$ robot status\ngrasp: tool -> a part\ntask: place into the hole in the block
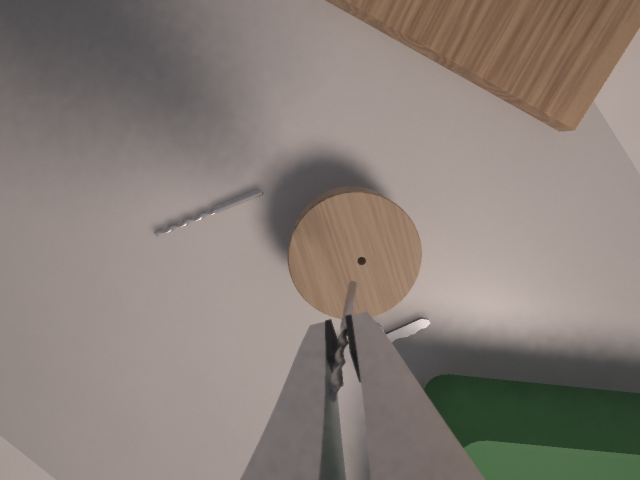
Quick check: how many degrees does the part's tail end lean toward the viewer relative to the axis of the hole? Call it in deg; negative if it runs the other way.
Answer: -3
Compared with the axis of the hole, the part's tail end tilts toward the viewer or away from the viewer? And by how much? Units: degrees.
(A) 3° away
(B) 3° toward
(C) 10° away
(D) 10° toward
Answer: A
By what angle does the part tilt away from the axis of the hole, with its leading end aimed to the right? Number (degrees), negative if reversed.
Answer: 11
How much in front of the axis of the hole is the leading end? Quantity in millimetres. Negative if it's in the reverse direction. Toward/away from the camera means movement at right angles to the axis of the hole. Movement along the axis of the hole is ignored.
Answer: -0.3
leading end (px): (352,284)
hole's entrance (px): (361,261)
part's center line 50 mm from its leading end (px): (335,383)
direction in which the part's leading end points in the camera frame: [0.17, -0.34, 0.92]
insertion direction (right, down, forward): [0.00, -0.23, 0.97]
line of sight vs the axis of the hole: 18°
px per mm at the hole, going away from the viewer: 2.3
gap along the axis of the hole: 21.5 mm
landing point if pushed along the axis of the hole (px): (348,266)
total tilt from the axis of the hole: 12°
